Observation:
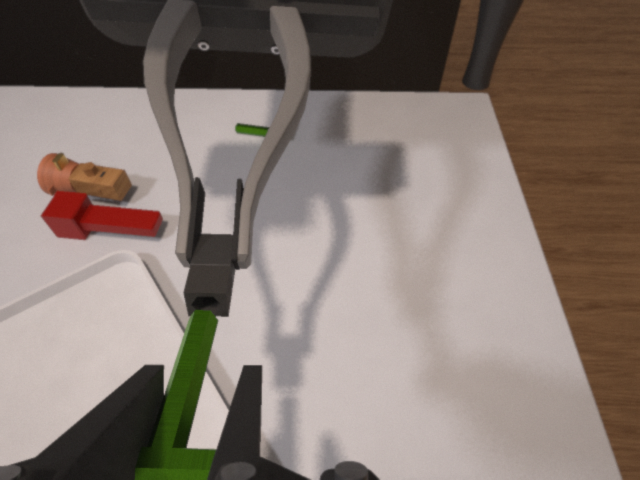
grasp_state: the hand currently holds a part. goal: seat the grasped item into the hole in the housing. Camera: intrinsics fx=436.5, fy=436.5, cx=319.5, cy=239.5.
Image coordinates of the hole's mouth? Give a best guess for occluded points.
(206, 305)

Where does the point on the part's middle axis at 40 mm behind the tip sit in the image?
(167, 447)

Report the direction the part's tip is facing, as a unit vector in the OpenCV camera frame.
[0.00, -0.59, 0.81]

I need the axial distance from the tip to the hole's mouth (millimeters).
4.9 mm

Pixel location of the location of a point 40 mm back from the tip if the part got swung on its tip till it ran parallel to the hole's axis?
(177, 456)

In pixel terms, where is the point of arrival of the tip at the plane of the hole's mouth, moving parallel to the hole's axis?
(206, 305)

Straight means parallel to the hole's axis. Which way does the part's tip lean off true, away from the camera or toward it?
Away

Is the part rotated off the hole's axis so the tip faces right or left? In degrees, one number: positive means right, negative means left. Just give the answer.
+4

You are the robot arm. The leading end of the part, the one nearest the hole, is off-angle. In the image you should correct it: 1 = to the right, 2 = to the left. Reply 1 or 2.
2
